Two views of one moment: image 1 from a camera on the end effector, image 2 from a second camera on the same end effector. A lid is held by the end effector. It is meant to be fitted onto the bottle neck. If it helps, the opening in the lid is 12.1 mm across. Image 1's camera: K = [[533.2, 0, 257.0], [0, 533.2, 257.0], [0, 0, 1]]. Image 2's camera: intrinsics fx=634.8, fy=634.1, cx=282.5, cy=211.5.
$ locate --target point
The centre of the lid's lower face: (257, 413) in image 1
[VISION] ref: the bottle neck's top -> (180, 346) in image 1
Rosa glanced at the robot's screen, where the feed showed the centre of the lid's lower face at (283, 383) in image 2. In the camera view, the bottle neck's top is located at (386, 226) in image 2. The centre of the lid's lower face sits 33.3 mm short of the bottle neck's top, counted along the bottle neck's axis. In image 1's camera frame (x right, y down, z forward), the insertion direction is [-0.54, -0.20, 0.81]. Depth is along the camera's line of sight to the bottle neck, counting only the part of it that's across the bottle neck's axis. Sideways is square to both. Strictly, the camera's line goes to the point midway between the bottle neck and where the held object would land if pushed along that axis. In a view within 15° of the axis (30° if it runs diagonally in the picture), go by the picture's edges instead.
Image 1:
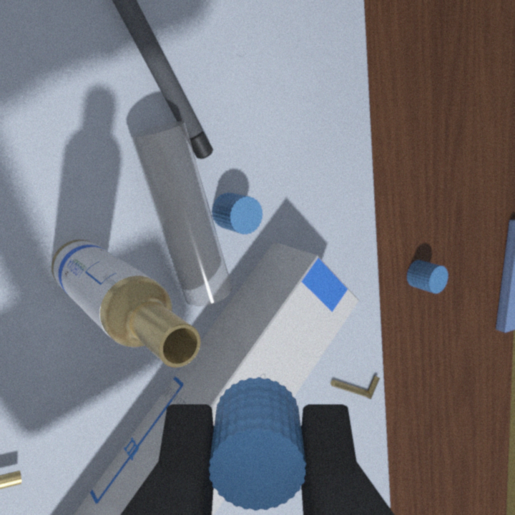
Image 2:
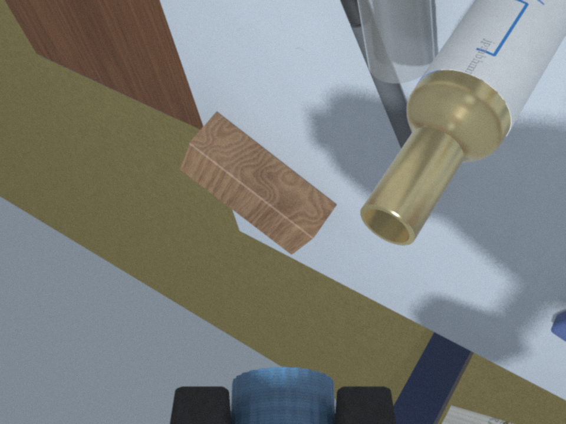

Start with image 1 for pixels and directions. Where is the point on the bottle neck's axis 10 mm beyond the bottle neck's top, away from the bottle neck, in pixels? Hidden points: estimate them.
(199, 361)
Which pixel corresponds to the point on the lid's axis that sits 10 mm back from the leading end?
(257, 448)
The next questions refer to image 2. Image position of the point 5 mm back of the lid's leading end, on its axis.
(283, 416)
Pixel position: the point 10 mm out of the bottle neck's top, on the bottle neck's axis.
(358, 270)
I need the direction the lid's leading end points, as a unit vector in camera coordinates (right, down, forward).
[0.00, -0.85, 0.53]
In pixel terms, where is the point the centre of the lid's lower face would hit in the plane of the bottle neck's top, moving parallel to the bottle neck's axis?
(386, 221)
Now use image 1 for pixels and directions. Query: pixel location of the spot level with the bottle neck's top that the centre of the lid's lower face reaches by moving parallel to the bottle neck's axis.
(181, 351)
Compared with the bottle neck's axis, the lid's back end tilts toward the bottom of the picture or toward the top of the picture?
Down
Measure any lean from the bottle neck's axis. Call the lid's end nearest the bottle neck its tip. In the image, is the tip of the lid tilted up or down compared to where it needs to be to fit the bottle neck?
up
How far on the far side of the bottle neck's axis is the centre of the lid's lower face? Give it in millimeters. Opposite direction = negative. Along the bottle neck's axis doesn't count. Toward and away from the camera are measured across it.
1
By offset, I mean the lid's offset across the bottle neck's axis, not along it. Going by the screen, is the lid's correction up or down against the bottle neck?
The correction is up on the screen.
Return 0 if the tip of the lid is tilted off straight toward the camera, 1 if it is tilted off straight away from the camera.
1
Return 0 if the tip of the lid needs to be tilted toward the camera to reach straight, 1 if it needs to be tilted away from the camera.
0
